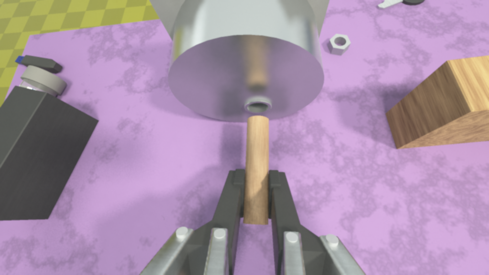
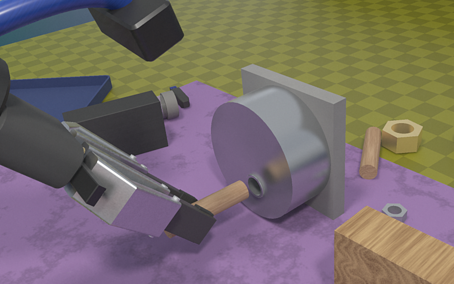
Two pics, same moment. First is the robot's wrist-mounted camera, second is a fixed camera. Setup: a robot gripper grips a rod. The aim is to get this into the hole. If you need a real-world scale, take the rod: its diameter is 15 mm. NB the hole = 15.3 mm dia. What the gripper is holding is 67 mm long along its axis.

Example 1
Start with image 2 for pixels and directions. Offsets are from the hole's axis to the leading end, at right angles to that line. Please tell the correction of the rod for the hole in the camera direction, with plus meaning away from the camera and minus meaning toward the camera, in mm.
+1.9 mm

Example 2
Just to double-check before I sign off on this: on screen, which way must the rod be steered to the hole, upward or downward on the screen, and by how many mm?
Downward, 2.1 mm

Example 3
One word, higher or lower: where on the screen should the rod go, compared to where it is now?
lower
